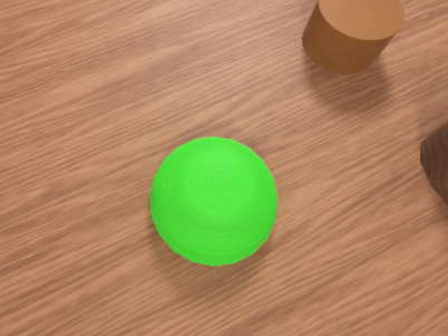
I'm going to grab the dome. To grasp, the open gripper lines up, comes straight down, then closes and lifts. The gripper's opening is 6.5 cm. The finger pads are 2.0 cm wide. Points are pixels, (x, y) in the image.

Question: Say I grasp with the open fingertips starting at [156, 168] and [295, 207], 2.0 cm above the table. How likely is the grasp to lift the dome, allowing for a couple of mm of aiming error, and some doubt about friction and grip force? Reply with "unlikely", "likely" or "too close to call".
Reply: unlikely
